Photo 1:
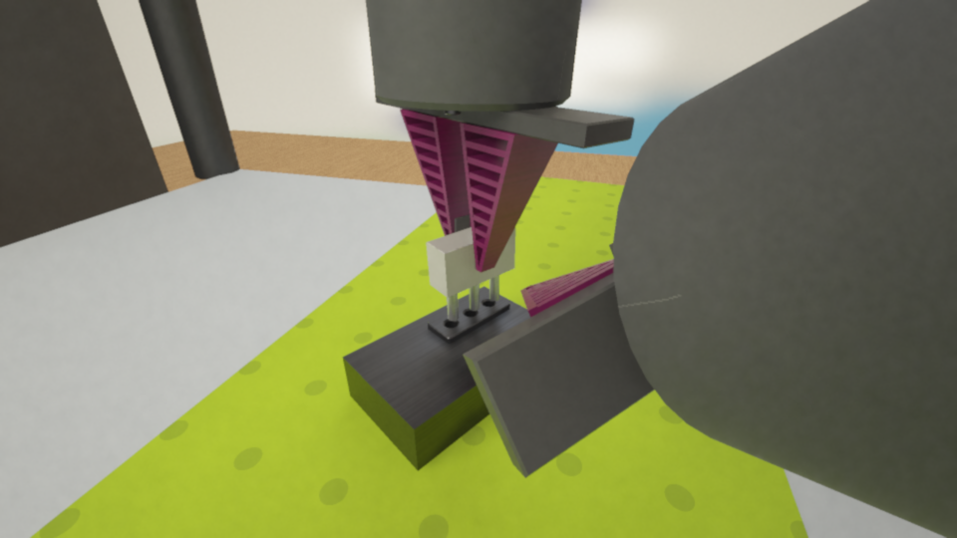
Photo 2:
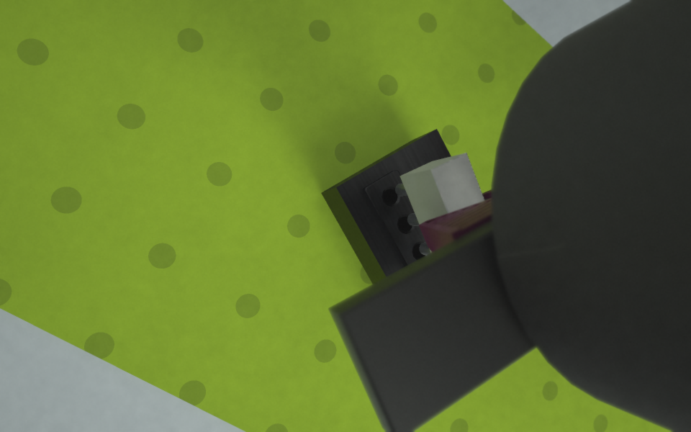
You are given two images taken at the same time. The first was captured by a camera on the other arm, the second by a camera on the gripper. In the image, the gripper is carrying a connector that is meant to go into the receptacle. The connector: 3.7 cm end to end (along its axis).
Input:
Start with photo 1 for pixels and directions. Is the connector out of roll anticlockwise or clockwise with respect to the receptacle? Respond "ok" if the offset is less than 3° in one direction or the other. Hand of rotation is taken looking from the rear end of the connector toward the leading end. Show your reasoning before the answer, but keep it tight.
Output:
Across its leading end, its midline runs from (449, 319) to (497, 296)
Matched to the receptacle, that would run from (451, 321) to (495, 295)
So it's rolled about 6° clockwise
Answer: clockwise
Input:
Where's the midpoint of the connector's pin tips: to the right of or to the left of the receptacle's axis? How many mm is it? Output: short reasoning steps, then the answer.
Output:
Leading end at (474, 307), receptacle at (470, 312)
Gap along the axis ≈ 3.3 mm
Pushed straight in, it lands at (474, 313)
Its miss has a component of 4.1 px to the right
Scale that way ≈ 2.15 px/mm
Offset = 4.1 / 2.15 = 1.9 mm
Answer: 1.9 mm right
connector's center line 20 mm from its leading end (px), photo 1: (473, 270)
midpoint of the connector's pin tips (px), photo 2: (412, 219)
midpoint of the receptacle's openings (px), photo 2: (406, 224)
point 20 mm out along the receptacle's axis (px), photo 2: (432, 222)
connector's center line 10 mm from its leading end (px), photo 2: (426, 219)
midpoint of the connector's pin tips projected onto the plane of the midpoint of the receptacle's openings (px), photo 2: (409, 219)
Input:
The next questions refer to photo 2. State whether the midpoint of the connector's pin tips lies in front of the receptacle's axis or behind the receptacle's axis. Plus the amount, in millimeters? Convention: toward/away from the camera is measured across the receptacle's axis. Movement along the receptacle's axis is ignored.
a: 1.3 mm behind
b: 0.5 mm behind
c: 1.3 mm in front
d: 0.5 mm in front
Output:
a
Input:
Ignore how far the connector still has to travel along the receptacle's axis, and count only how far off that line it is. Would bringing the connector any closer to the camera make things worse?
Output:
No
